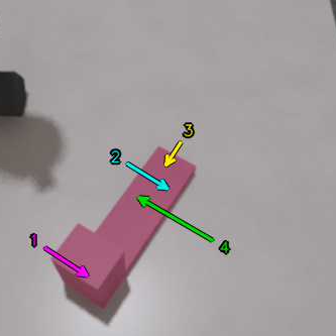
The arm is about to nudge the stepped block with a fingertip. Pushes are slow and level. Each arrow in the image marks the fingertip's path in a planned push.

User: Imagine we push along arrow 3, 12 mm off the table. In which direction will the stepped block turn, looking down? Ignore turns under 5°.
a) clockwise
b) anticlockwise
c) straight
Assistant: c
